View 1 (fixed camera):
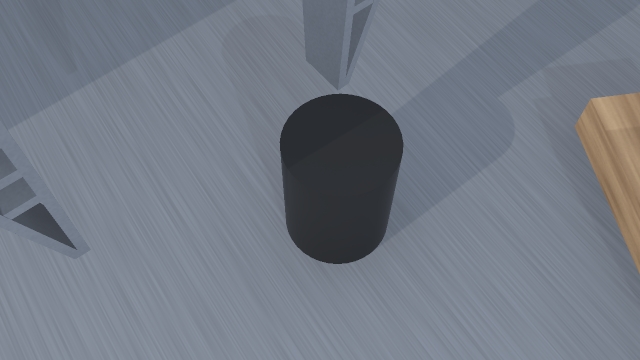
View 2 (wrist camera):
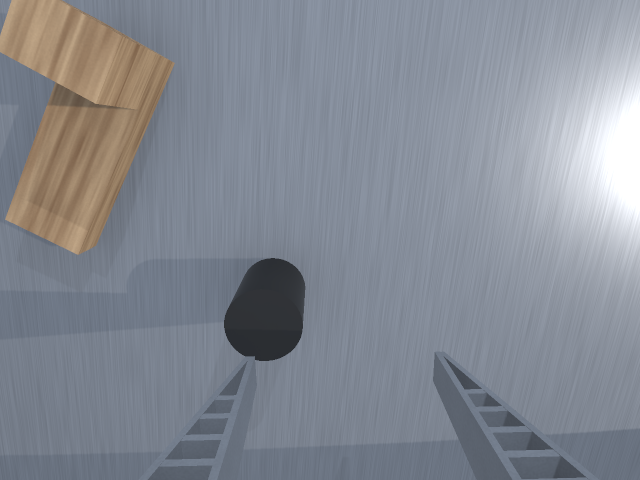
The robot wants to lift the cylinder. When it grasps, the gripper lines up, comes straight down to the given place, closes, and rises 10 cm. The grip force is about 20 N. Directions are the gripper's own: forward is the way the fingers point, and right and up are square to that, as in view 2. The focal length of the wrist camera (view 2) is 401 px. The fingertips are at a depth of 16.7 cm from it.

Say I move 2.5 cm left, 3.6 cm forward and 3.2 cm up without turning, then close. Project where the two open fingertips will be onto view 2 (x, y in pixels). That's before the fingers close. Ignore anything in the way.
(210, 271) and (364, 267)

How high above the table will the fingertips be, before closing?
2.8 cm

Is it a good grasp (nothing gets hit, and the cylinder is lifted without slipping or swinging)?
No

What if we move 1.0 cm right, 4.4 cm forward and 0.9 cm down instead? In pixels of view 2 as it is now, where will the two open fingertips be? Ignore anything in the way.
(288, 338) and (428, 335)
